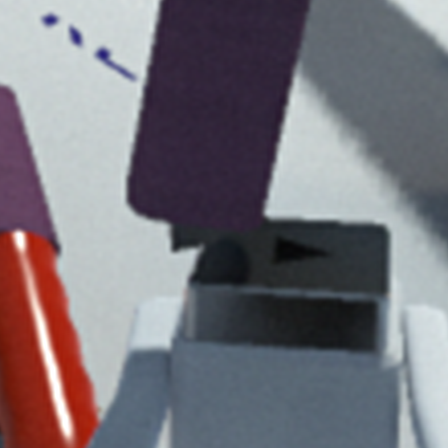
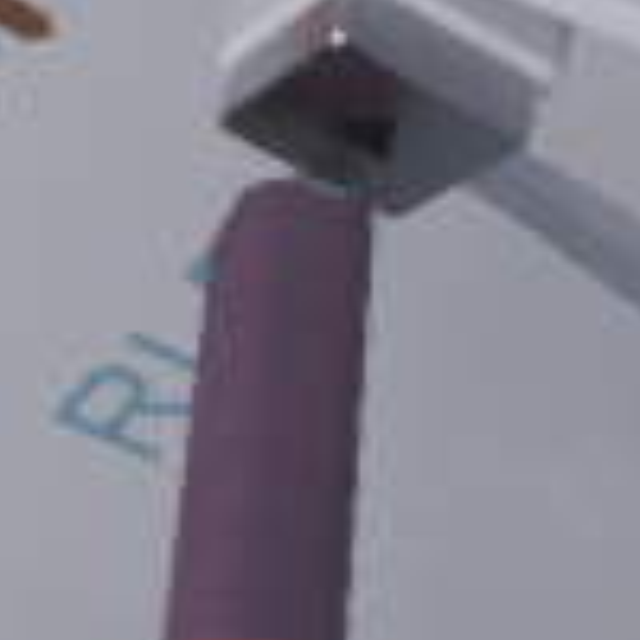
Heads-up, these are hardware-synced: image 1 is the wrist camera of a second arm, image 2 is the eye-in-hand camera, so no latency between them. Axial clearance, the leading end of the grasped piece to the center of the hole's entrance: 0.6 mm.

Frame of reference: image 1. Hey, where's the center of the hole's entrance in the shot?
[293, 251]

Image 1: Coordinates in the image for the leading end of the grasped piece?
[185, 240]

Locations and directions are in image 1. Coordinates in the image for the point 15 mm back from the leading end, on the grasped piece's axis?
[211, 113]

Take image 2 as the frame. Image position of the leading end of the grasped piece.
[295, 187]

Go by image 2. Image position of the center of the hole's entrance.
[367, 135]

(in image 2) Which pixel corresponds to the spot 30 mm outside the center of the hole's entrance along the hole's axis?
[280, 464]

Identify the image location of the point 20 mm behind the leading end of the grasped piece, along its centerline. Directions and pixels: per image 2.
[277, 384]

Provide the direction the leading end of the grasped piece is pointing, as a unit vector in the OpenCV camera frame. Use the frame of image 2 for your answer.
[0.11, -0.79, 0.60]

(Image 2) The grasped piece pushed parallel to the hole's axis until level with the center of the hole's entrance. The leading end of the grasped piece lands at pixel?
[297, 181]

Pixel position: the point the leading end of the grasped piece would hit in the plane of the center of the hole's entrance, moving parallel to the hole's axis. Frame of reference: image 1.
[185, 246]

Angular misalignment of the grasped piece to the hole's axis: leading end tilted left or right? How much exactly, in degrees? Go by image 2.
8° left

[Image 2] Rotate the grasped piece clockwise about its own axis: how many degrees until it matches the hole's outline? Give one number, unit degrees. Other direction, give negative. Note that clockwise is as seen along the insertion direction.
13

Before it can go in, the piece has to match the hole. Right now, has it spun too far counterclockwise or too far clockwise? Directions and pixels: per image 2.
counterclockwise

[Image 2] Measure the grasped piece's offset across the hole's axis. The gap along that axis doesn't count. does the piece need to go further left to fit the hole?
no

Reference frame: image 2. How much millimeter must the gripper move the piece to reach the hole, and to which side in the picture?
5 mm to the right

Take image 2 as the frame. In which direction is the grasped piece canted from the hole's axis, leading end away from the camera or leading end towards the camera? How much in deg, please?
7° away

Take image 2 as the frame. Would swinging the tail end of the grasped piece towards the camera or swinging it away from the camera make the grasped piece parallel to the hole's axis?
away

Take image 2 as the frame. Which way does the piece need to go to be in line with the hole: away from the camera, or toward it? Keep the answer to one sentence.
It needs to go toward the camera.

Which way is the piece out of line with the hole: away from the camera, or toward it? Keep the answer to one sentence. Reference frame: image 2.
It is out of line away from the camera.
